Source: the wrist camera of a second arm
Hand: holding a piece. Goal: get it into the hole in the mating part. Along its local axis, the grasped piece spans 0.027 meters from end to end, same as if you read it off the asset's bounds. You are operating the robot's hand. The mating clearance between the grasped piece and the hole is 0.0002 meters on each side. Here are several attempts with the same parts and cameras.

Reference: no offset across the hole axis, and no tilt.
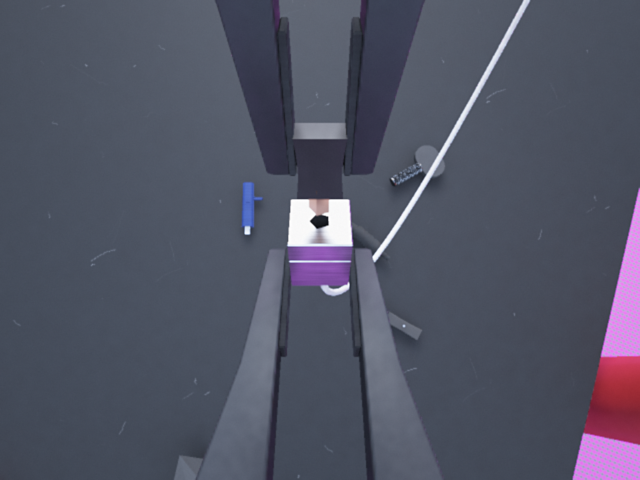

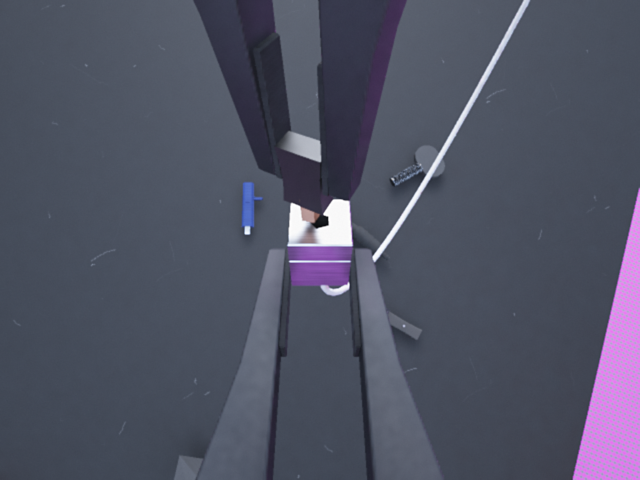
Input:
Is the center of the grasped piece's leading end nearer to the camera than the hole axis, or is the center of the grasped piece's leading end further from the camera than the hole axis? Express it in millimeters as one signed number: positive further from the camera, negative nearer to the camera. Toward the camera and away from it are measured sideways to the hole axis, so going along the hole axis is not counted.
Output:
-0.2
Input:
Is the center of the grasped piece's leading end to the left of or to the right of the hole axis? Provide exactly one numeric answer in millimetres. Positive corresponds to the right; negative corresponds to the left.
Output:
-3.1
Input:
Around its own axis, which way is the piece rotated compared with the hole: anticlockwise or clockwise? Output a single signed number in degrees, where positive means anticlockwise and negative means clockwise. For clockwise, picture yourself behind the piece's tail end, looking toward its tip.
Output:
-28
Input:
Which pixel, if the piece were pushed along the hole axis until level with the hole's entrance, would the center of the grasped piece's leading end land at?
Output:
(310, 221)
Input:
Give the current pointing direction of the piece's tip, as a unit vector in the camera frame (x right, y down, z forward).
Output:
[0.04, 0.58, 0.82]
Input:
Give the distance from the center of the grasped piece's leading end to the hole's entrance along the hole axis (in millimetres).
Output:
2.9 mm

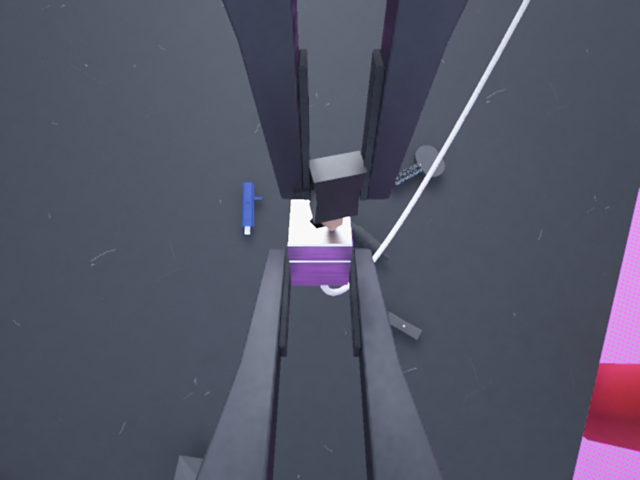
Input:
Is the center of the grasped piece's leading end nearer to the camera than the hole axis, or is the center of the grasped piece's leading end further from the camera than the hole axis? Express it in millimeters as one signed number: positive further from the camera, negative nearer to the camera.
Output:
-2.2
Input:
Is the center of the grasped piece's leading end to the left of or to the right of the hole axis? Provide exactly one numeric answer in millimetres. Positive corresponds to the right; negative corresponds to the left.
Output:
3.8
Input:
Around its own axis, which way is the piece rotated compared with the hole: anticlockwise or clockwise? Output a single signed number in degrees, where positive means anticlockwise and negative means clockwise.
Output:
14
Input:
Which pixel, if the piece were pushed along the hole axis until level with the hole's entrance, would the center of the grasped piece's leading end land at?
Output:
(331, 226)
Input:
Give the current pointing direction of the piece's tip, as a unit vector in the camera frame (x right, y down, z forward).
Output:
[-0.02, 0.44, 0.90]
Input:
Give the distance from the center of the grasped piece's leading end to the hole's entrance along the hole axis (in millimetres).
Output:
2.3 mm

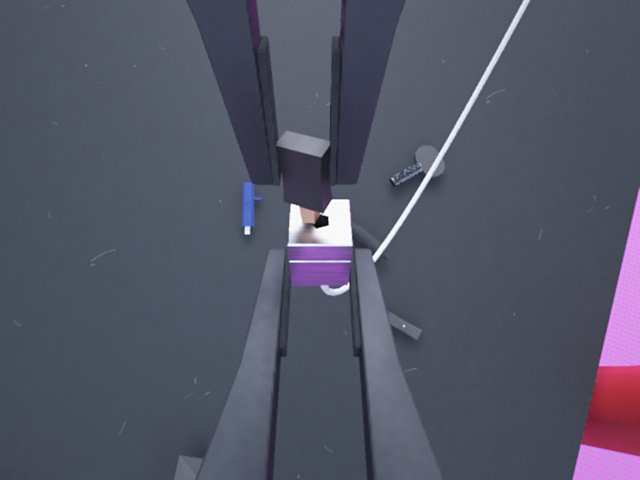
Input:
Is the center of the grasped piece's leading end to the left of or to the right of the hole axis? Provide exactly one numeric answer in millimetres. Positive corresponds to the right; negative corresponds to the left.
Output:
-3.3
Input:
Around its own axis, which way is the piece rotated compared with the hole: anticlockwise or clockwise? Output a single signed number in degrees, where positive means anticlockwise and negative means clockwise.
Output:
-25
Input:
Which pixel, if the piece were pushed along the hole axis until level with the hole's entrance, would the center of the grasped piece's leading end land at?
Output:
(309, 221)
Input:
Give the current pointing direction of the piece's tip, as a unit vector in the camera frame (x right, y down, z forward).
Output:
[0.04, 0.63, 0.78]
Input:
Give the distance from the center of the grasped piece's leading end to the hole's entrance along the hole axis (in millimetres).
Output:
2.1 mm

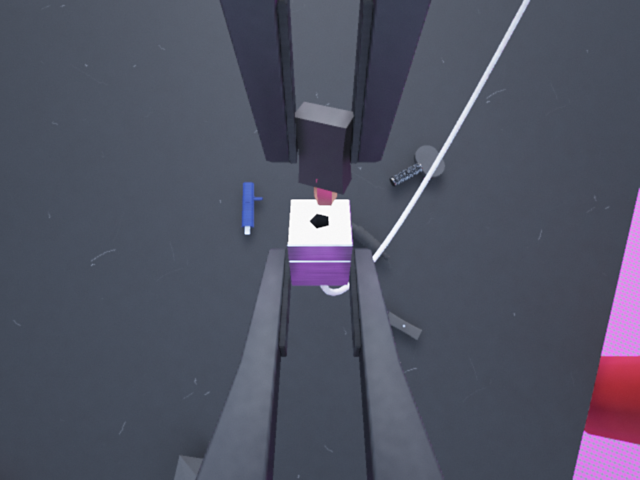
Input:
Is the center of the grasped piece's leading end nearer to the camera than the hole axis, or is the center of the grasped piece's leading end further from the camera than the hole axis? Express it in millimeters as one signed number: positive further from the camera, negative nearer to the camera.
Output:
-1.8
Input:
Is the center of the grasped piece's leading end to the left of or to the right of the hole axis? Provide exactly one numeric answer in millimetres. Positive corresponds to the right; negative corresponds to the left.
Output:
1.6
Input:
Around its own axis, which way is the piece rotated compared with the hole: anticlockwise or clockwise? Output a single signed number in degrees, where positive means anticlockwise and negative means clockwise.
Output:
-23
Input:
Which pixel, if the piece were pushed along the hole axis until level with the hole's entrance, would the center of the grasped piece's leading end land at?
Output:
(324, 225)
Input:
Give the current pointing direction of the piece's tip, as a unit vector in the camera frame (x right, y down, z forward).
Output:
[0.02, 0.63, 0.78]
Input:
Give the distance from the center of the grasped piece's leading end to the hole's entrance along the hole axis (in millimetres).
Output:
11.4 mm

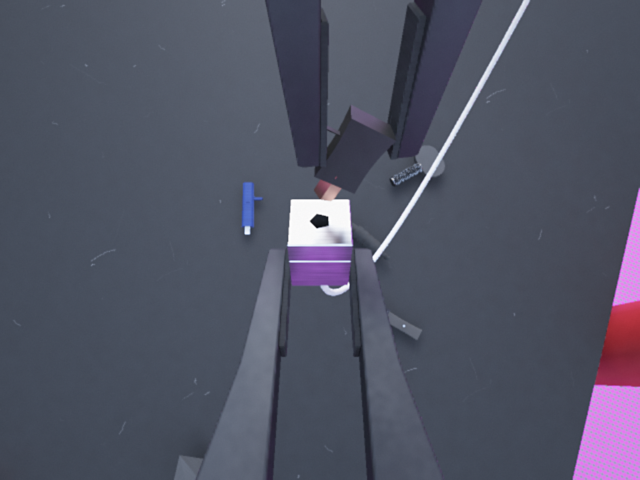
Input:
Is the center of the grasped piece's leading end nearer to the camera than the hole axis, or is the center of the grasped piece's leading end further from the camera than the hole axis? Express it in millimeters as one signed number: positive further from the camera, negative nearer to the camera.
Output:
3.3
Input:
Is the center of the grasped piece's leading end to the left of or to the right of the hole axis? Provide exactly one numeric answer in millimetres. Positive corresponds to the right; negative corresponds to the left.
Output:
1.0
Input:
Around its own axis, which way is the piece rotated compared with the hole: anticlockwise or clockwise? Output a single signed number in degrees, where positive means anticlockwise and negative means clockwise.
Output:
-2
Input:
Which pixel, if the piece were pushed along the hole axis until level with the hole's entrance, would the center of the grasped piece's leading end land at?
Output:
(323, 213)
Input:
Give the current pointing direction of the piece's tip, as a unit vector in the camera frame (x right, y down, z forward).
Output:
[-0.46, 0.58, 0.68]
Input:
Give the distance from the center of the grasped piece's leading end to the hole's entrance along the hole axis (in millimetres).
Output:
8.4 mm

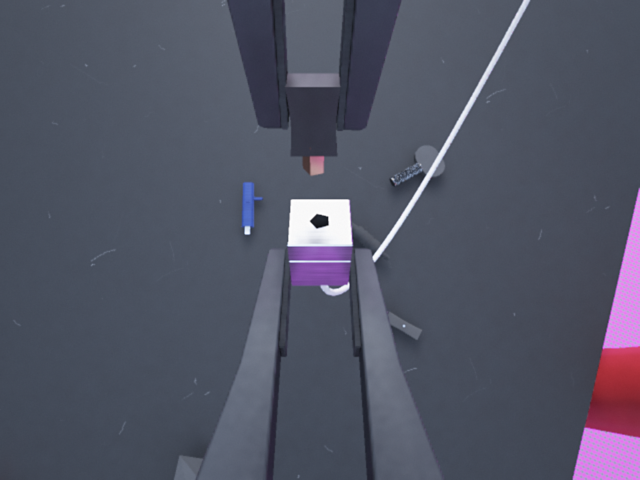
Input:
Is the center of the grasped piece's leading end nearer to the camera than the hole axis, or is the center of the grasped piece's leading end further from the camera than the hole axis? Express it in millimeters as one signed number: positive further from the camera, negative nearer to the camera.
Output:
8.1
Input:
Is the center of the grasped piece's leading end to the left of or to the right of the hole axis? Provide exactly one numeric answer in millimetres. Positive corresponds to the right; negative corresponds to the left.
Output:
-1.6
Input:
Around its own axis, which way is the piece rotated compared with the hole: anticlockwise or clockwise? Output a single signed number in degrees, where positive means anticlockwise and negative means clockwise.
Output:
0
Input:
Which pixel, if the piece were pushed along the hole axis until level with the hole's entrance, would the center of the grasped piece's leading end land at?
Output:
(314, 202)
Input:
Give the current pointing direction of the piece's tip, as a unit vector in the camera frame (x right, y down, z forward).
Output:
[0.00, 0.63, 0.78]
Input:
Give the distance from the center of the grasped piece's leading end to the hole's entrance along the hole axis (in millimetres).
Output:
14.3 mm
